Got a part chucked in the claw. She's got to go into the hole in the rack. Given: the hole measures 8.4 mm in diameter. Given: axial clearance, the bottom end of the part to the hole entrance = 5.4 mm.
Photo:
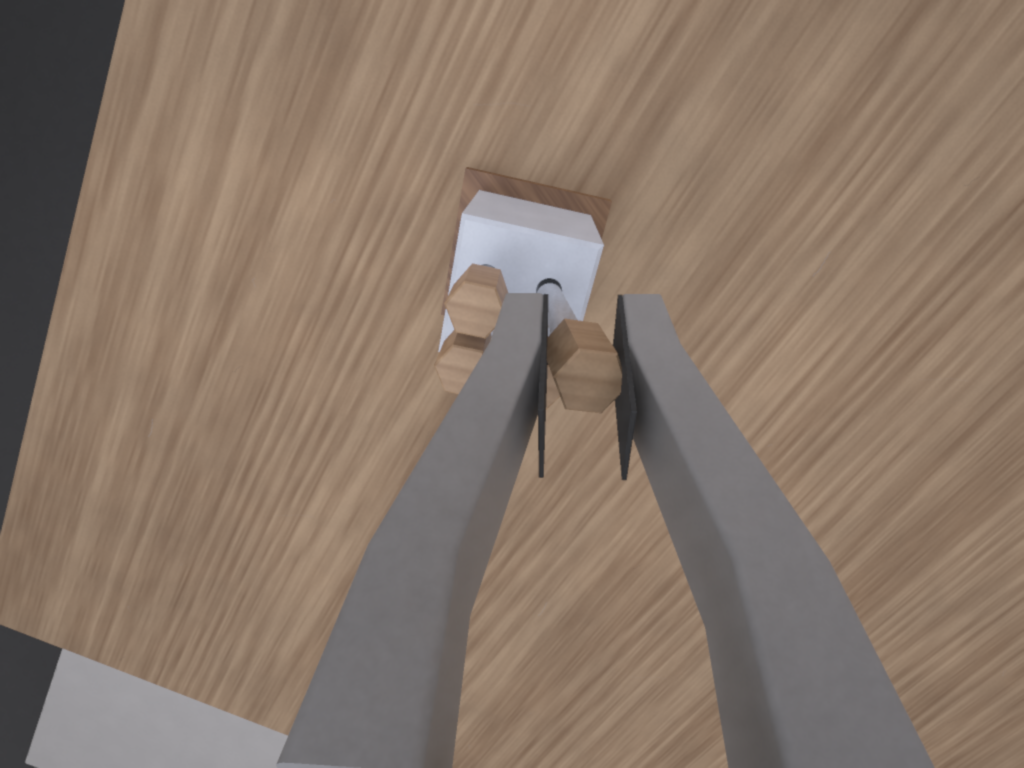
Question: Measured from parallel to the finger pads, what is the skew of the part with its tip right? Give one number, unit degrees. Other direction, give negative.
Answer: -9
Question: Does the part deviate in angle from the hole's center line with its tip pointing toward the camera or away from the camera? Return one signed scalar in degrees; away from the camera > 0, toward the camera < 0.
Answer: -1
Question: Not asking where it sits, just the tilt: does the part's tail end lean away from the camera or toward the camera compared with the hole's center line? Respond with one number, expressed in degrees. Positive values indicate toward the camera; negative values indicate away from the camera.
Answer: -1
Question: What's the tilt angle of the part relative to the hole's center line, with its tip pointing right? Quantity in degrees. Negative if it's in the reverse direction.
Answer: -7
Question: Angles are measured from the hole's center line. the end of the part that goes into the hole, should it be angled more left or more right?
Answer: right
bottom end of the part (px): x=549, y=295
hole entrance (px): x=549, y=290
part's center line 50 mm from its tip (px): x=579, y=358
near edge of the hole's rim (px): x=548, y=278
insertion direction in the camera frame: [0.05, -0.42, 0.91]
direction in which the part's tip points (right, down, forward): [-0.09, -0.43, 0.90]
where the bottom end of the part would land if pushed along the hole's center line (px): x=549, y=290
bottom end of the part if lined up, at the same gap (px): x=549, y=295
